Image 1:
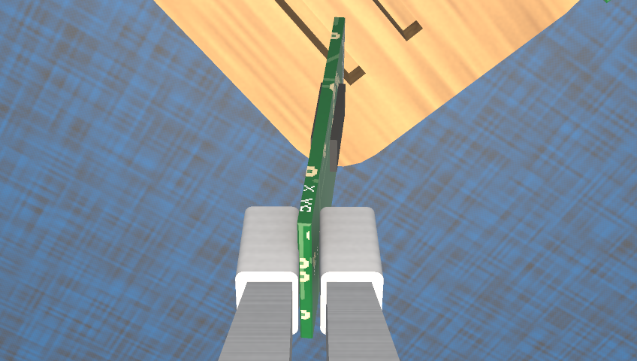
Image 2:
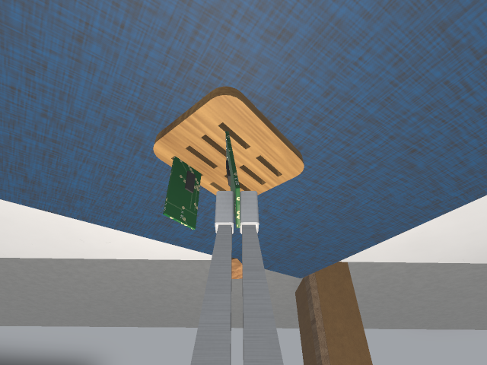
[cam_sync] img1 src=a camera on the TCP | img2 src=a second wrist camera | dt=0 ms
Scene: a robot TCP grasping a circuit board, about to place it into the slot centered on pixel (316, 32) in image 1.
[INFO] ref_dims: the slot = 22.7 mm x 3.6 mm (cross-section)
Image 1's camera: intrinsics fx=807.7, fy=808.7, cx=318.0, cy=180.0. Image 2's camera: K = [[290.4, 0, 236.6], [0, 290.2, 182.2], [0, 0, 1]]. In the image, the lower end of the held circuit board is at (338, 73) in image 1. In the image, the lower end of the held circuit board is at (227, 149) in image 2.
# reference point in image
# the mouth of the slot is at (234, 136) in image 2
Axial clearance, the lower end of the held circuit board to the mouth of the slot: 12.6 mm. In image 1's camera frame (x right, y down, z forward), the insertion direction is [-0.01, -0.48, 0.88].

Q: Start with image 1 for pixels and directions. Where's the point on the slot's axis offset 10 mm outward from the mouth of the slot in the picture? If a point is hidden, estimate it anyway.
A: (317, 51)

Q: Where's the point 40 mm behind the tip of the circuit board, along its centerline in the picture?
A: (309, 259)

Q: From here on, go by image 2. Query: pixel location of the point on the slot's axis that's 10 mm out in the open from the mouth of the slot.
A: (234, 149)

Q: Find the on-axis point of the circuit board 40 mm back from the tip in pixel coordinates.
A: (236, 202)

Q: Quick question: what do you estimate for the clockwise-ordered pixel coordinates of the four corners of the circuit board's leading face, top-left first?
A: (225, 131), (228, 130), (229, 166), (226, 166)

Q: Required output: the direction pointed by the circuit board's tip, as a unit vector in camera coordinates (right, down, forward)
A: [-0.12, -0.61, 0.79]

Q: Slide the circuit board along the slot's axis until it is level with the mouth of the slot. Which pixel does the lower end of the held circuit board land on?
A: (228, 132)

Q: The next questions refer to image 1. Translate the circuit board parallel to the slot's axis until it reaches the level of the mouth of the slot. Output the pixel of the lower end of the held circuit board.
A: (336, 47)

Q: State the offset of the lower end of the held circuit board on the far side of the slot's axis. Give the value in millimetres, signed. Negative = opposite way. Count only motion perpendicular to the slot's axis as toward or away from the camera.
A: 3

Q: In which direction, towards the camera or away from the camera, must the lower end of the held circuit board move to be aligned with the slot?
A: Towards

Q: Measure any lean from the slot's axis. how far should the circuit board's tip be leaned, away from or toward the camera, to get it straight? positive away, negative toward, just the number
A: +13°

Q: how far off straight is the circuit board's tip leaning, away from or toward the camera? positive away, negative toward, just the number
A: -13°

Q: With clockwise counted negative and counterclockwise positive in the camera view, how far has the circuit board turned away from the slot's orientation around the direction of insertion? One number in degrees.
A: -41°

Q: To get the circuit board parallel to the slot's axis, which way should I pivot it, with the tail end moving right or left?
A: Right

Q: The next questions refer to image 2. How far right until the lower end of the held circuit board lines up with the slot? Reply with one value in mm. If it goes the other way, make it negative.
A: 4
